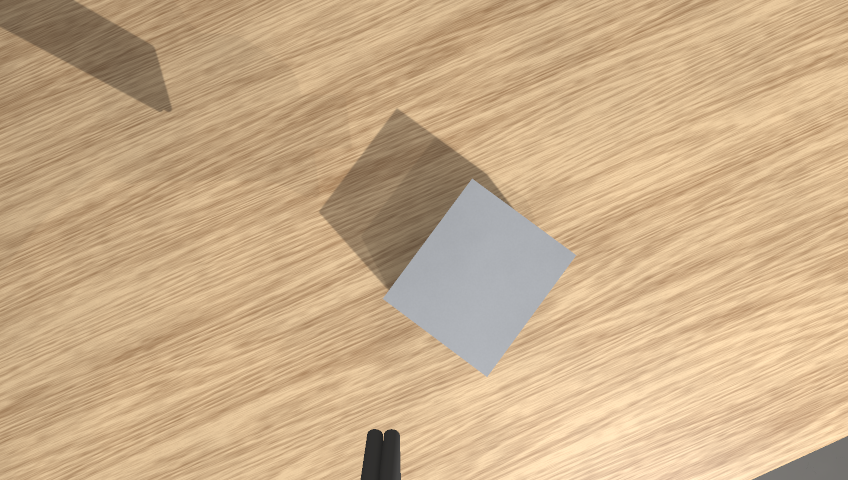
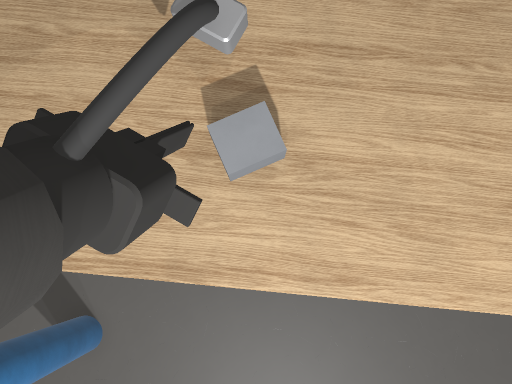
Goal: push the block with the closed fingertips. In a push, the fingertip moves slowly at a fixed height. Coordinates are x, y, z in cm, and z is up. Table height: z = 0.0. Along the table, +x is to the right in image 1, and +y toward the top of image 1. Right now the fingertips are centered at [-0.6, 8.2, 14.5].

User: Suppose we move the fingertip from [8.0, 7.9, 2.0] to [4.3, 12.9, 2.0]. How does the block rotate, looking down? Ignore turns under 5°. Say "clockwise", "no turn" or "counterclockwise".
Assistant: counterclockwise
